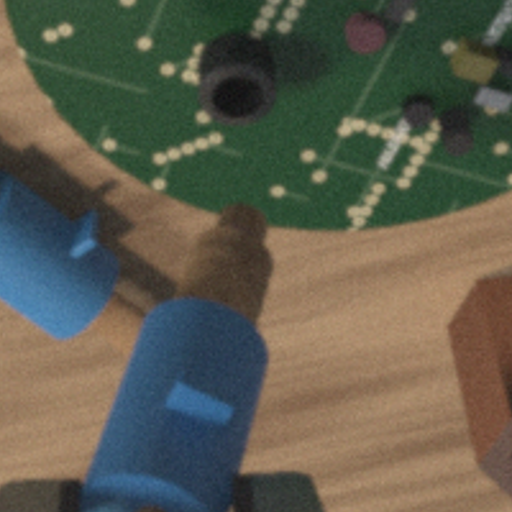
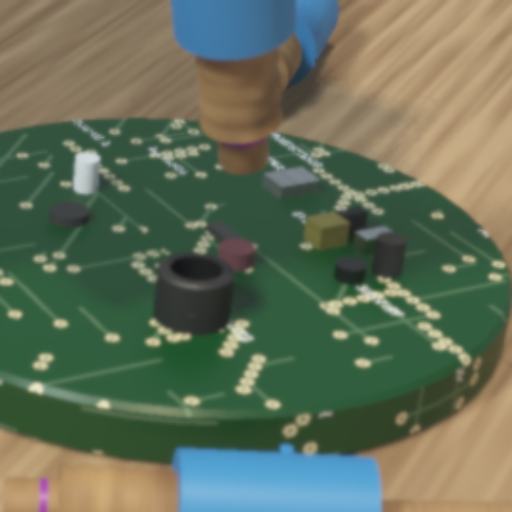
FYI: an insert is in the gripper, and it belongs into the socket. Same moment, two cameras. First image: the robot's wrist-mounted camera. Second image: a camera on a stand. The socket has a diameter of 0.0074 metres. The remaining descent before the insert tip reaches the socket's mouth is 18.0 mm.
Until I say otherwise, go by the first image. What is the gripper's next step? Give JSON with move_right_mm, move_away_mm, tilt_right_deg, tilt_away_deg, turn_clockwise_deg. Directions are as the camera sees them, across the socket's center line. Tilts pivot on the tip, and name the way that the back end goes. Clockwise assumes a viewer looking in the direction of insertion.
{"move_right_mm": 0.3, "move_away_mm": -5.7, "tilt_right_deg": 15, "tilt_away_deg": 1, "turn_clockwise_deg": 0}
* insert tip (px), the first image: [243, 222]
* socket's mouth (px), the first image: [237, 97]
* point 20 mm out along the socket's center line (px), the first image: [244, 199]
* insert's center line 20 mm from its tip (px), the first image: [205, 343]
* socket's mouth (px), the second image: [196, 268]
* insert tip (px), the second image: [243, 160]
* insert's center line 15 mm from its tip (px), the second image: [237, 63]
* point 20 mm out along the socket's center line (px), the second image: [210, 133]
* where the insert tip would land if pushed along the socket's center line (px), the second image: [229, 282]
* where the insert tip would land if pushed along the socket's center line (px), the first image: [238, 129]
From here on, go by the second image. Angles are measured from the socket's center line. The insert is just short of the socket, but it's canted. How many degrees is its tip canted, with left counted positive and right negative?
-9°
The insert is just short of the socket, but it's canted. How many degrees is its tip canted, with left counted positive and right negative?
-9°
